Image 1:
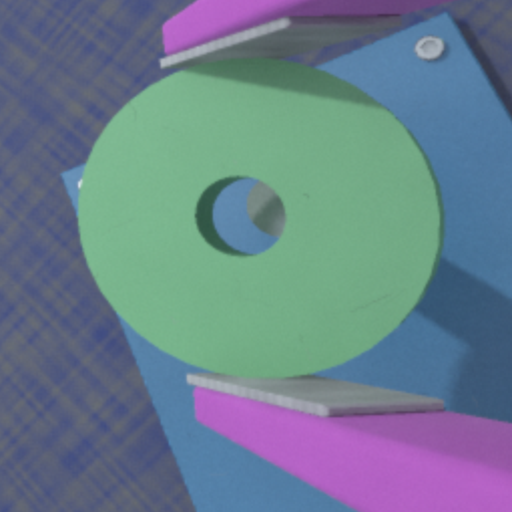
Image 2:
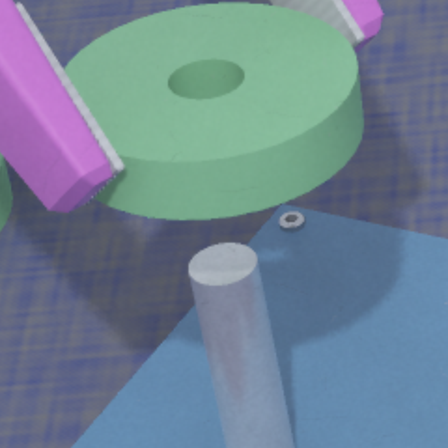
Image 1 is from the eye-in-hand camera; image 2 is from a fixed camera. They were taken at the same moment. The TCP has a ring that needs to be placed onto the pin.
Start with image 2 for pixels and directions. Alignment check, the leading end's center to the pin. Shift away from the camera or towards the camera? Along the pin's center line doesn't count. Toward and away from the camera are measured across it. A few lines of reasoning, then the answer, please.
Leading end at (214, 137), pin at (222, 264)
Gap along the axis ≈ 22.4 mm
Pushed straight on, it lands at (237, 254)
Its miss has a component of 6.7 px away from the camera
Scale that way ≈ 3.76 px/mm
Offset = 6.7 / 3.76 = 1.8 mm
Answer: Towards
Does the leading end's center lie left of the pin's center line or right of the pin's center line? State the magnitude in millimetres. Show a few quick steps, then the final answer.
Leading end at (214, 137), pin at (222, 264)
Gap along the axis ≈ 22.4 mm
Pushed straight on, it lands at (237, 254)
Its miss has a component of 16.7 px right
Scale that way ≈ 6.4 px/mm
Offset = 16.7 / 6.4 = 2.6 mm
Answer: 2.6 mm right
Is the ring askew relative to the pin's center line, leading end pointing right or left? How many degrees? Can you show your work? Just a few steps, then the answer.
Leading end at (214, 137)
10 mm back along its center line: (206, 81)
If it were straight, that would be at (203, 83)
The difference has a component of 3.5 px right
At about 6.65 px/mm, that's 3.5 / 6.65 = 0.5 mm
Its rear end leans asin(0.5 / 10) = 3° that way, so its leading end points left
Answer: 3 deg left
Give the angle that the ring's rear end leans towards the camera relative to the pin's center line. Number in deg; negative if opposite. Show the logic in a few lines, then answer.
If it were straight, the ring would be seen about 56° from end-on
It's seen about 58° from end-on
Its rear end leans 58 - 56 = 2° away from the camera, so its leading end points towards the camera
Answer: -2
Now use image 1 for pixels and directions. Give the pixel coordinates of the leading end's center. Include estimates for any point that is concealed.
(254, 216)
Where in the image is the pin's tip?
(282, 205)
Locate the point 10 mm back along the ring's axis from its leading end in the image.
(239, 216)
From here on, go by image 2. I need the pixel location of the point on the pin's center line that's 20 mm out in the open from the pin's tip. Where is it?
(201, 160)
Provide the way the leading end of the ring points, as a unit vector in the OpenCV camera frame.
[0.08, 0.83, 0.55]
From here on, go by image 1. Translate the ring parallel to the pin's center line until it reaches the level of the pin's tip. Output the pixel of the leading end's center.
(284, 224)
